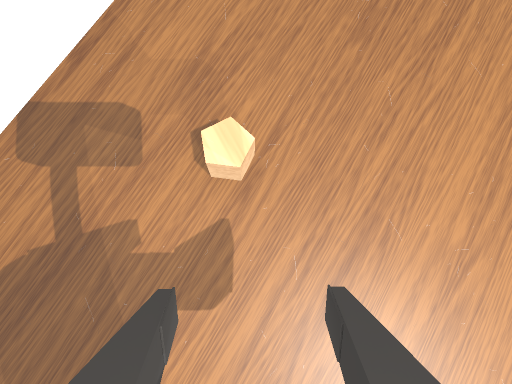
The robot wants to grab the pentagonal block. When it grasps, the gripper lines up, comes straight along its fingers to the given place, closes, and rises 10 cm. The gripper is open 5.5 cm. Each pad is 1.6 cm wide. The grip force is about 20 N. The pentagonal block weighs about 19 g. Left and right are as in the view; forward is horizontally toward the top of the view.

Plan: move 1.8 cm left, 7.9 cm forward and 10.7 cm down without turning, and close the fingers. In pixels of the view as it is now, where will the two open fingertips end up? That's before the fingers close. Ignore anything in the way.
(188, 180) and (264, 179)

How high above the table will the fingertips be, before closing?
1.7 cm

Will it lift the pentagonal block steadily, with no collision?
No
